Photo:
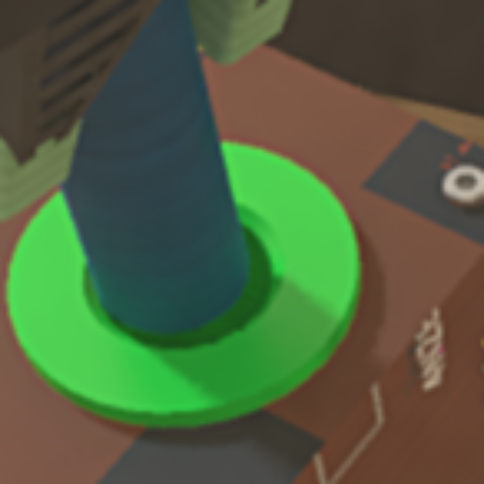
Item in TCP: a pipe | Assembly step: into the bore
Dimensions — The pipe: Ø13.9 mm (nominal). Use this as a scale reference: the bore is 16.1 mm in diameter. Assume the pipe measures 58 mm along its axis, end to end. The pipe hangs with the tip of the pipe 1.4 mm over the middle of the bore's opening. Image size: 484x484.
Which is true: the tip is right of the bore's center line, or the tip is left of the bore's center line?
left

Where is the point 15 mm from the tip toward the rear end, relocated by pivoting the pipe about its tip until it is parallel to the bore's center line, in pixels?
[138, 156]

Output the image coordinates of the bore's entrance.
[183, 270]

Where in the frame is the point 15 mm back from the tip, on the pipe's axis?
[139, 161]

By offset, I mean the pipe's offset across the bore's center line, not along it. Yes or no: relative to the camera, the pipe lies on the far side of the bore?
No

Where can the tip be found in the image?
[172, 270]

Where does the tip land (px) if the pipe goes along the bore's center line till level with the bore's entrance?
[175, 279]
